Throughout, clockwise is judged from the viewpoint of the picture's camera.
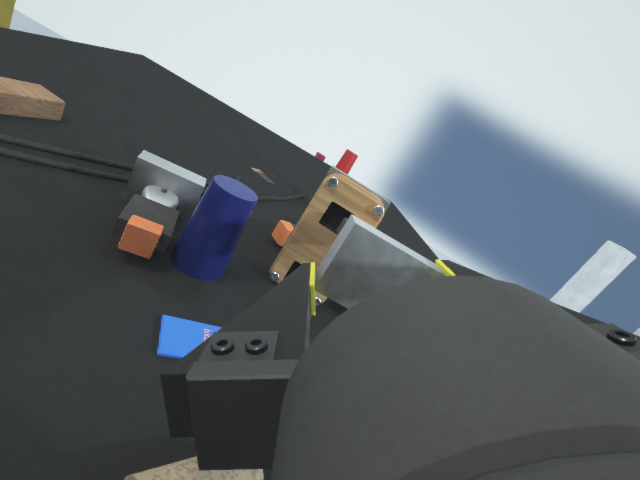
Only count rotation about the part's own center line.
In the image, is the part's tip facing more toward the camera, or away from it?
away
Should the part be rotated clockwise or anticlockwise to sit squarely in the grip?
anticlockwise
